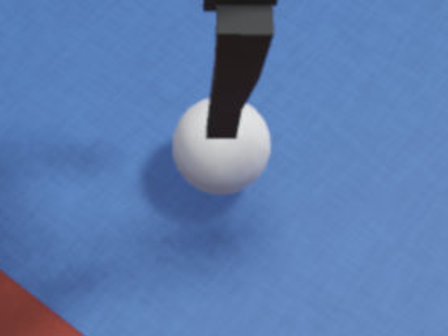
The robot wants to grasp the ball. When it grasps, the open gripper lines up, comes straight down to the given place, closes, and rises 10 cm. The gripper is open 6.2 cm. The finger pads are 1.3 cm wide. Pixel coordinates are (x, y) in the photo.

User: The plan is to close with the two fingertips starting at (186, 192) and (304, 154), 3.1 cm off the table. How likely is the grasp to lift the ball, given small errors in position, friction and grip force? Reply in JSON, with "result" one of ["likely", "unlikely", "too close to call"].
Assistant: {"result": "unlikely"}
